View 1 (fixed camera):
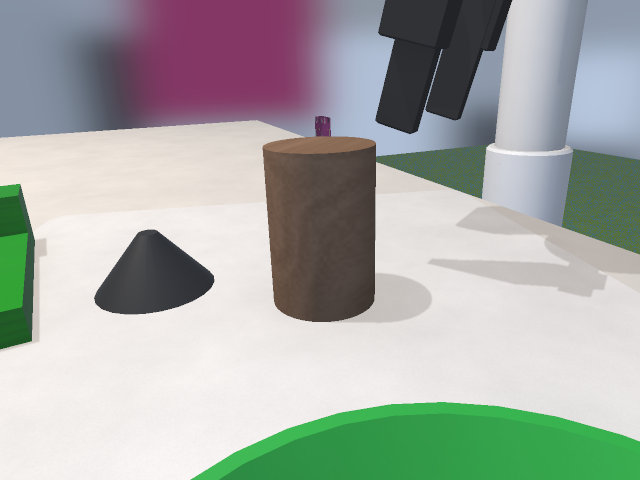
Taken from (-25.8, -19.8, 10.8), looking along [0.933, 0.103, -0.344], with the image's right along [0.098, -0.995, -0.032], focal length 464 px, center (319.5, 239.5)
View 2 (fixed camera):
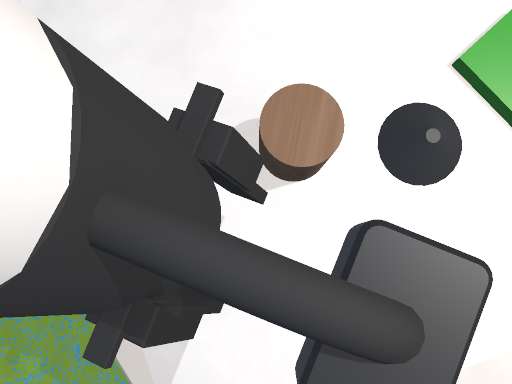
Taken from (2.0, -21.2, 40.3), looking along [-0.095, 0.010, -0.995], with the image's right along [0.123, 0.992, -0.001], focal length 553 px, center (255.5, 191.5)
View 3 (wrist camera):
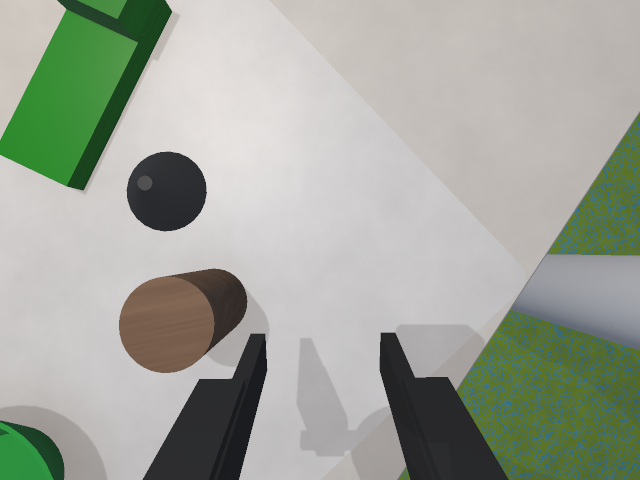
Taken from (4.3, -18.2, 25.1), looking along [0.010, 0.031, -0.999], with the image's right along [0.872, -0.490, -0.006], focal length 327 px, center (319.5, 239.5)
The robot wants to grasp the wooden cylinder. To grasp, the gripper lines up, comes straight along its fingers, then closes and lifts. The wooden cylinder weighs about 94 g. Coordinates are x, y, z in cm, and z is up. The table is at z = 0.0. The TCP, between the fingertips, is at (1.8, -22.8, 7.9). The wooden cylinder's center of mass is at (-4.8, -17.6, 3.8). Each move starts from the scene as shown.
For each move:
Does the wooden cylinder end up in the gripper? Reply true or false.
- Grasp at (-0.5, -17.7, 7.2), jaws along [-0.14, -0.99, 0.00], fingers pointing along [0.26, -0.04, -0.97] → false
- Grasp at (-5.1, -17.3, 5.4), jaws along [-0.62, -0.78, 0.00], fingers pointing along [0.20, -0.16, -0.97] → true
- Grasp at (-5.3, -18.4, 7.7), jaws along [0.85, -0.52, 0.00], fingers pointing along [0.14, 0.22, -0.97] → false
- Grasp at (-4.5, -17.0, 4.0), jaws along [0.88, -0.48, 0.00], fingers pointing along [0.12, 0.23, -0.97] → true
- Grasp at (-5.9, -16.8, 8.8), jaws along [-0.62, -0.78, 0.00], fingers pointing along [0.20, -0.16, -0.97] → false
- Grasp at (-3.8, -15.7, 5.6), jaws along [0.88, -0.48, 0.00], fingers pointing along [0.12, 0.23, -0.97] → true
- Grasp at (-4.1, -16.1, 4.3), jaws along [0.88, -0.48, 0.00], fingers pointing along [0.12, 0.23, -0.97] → true
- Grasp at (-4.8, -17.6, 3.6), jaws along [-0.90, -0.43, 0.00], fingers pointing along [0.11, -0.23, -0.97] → true
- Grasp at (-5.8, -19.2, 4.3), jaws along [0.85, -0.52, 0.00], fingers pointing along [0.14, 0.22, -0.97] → true
